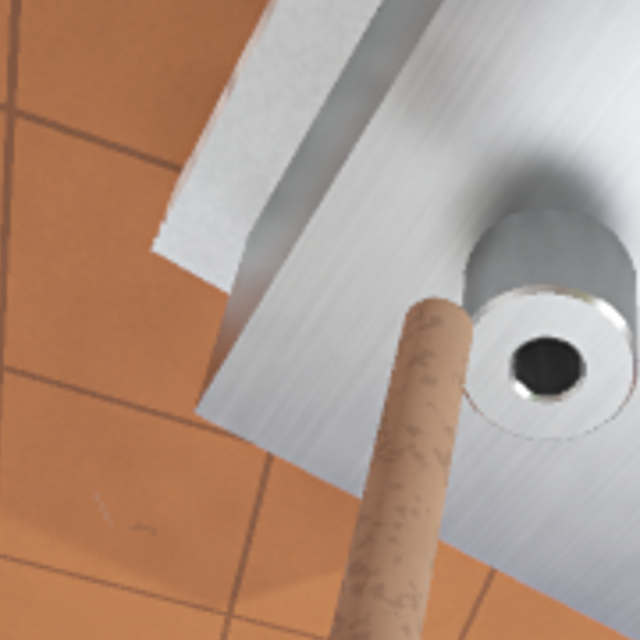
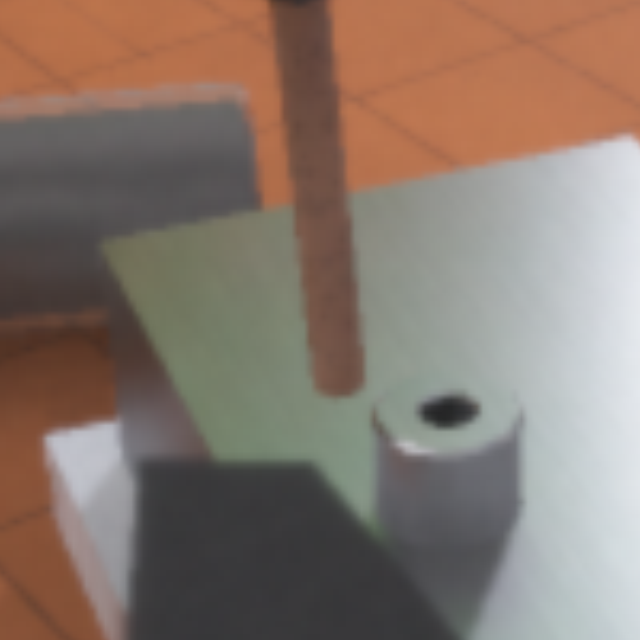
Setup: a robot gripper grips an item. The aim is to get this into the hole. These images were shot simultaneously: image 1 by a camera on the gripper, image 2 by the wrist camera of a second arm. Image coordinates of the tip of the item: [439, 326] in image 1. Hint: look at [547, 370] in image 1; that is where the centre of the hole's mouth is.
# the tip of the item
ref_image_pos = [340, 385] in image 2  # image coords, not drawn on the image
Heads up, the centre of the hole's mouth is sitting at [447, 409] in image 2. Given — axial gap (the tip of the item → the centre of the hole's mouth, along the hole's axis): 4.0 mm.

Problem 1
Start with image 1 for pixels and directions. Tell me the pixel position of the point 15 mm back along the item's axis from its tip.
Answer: [408, 474]

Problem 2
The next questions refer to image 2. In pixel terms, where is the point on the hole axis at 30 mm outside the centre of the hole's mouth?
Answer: [442, 87]

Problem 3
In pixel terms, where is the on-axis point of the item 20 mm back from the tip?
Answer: [317, 173]

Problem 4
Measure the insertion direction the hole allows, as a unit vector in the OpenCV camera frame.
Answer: [0.02, 0.81, 0.59]

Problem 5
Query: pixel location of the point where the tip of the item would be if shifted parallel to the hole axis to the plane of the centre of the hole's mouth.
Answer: [341, 425]

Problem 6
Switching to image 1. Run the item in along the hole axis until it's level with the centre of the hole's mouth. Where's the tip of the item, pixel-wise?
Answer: [443, 290]

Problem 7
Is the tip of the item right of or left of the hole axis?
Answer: left

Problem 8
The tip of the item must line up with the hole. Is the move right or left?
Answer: right

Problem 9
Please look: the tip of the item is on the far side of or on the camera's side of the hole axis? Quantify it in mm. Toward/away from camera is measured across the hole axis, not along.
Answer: 5.4 mm to the camera's side

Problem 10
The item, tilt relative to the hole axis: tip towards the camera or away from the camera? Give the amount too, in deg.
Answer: 2° away
